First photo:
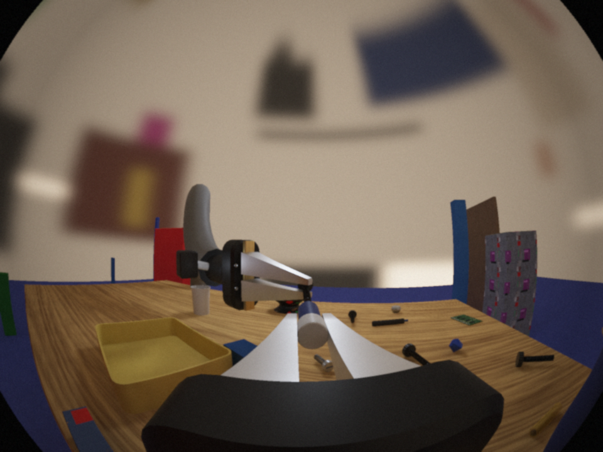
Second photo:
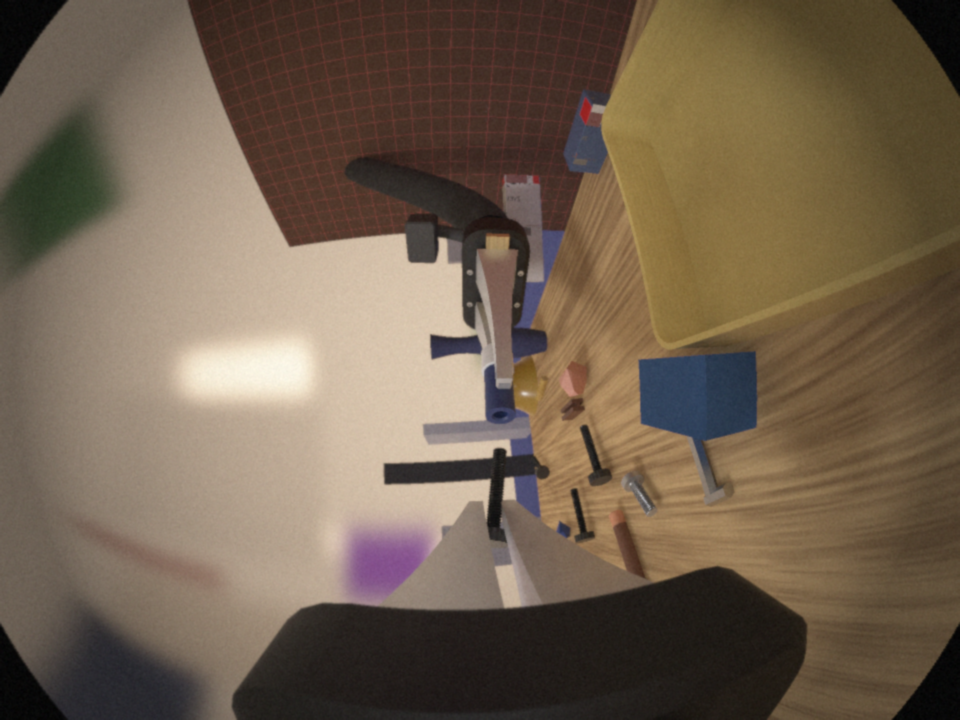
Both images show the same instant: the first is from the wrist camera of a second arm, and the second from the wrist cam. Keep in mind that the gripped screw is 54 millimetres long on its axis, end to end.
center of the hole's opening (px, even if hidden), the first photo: (308, 310)
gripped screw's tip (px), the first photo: (307, 301)
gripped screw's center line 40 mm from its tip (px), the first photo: (305, 287)
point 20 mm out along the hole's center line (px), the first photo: (307, 303)
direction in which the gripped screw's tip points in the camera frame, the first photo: [0.03, 0.08, -1.00]
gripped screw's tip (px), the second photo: (500, 450)
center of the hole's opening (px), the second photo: (500, 416)
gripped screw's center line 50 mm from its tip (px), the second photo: (492, 536)
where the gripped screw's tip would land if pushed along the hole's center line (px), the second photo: (498, 416)
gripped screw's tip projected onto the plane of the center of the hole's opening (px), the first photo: (309, 309)

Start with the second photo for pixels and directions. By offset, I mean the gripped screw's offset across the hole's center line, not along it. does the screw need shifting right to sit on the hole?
yes

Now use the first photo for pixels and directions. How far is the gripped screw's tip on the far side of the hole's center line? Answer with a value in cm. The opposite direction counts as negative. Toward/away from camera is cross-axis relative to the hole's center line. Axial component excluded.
-0.1

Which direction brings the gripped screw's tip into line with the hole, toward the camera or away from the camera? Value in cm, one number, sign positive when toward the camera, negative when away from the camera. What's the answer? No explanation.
-0.1
